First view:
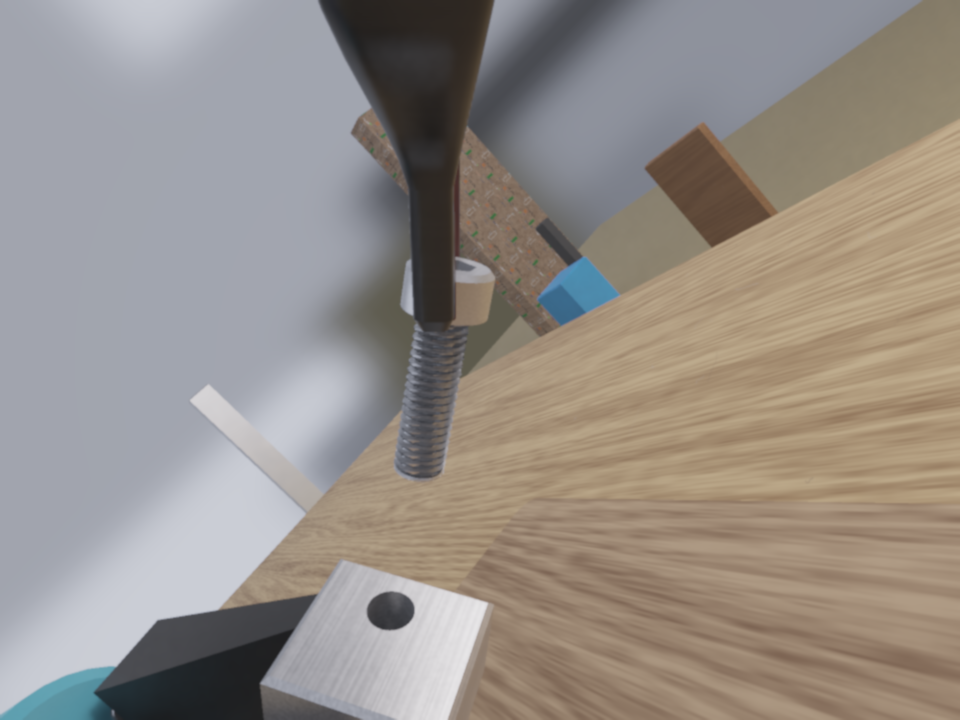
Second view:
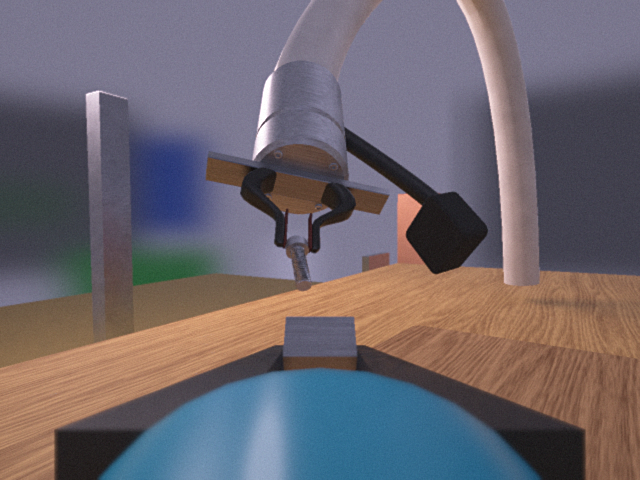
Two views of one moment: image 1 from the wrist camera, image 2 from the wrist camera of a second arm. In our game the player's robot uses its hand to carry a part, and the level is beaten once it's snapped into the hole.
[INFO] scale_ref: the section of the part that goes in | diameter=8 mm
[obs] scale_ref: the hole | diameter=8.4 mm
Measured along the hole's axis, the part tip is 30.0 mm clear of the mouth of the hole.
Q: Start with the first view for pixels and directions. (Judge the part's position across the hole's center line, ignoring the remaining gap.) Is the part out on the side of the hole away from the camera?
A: Yes

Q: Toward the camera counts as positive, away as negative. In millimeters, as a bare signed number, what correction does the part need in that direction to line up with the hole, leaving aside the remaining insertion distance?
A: 1

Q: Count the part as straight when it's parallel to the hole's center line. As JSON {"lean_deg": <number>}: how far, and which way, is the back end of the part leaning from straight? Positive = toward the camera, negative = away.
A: {"lean_deg": -8}

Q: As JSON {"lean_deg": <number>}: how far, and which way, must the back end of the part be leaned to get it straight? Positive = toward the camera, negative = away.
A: {"lean_deg": 8}

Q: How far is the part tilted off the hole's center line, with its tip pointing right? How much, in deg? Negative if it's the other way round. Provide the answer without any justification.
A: -5

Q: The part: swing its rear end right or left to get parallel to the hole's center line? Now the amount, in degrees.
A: 5° left

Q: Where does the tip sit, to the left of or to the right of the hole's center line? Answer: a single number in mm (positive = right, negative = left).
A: +3

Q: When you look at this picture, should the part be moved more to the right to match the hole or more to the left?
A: left
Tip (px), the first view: [418, 469]
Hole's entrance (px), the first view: [390, 610]
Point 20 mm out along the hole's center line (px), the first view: [394, 524]
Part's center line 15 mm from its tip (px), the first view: [432, 381]
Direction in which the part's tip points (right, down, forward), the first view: [-0.17, 0.92, 0.34]
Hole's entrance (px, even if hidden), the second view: [307, 334]
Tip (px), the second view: [304, 286]
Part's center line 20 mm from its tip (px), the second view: [298, 258]
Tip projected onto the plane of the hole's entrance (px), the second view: [302, 338]
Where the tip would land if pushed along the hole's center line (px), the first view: [409, 603]

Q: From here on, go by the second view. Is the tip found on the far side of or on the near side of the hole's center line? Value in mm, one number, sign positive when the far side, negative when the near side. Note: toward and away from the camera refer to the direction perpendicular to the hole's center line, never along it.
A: +3

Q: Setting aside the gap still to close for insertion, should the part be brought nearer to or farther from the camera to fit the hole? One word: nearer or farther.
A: nearer

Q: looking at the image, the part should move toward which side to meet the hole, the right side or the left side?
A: the right side
